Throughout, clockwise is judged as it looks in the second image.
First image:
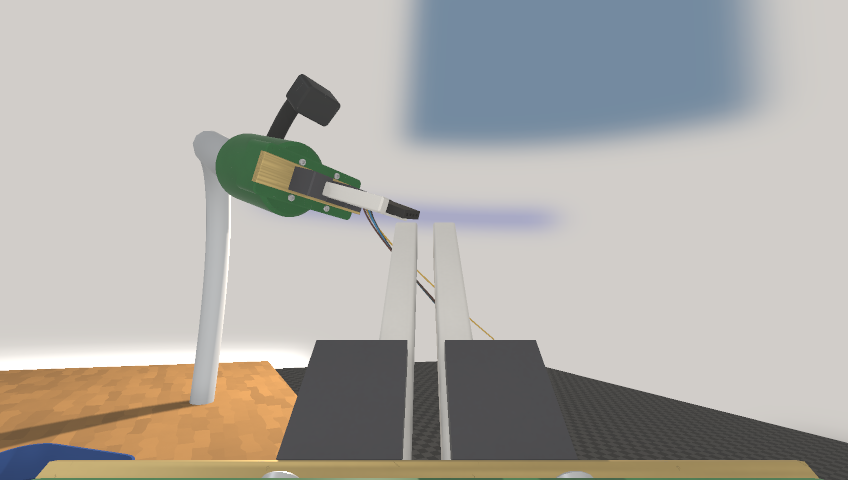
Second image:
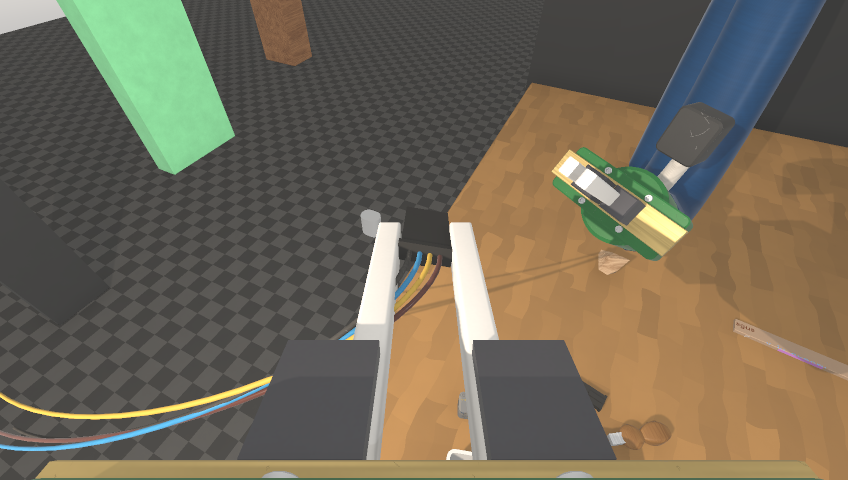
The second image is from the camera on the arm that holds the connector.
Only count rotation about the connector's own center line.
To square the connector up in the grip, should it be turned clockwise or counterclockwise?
Counterclockwise
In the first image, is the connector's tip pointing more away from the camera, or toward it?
Toward
